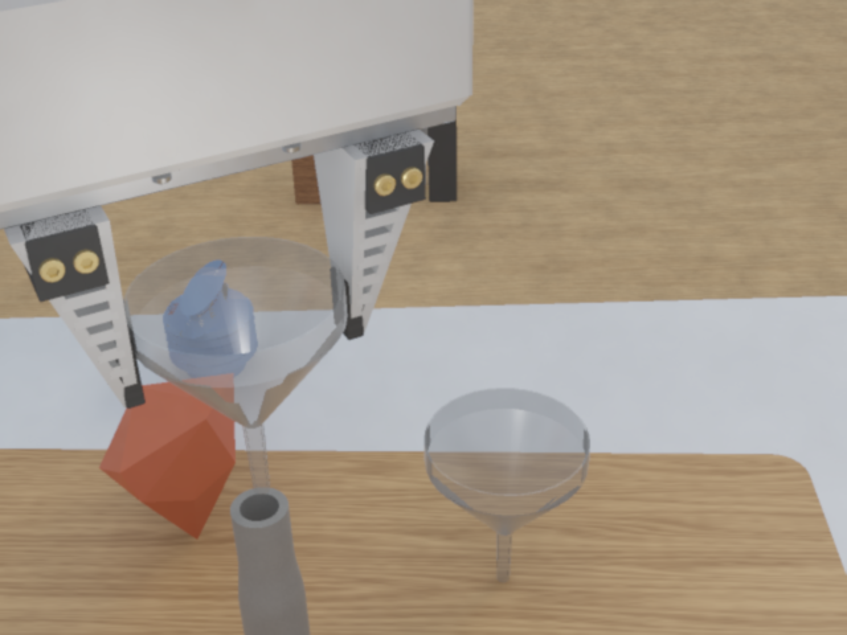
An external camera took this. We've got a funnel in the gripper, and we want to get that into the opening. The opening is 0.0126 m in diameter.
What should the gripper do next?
It's lined up and straight, so push it straight in.
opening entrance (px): (259, 507)
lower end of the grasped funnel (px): (262, 488)
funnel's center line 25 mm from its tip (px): (253, 428)
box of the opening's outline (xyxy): [239, 493, 279, 521]
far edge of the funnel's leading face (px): (261, 483)
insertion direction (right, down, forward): [0.02, 0.83, 0.56]
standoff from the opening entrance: 5.7 mm
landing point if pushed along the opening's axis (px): (263, 502)
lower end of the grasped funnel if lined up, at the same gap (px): (257, 493)
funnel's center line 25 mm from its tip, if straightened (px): (253, 428)
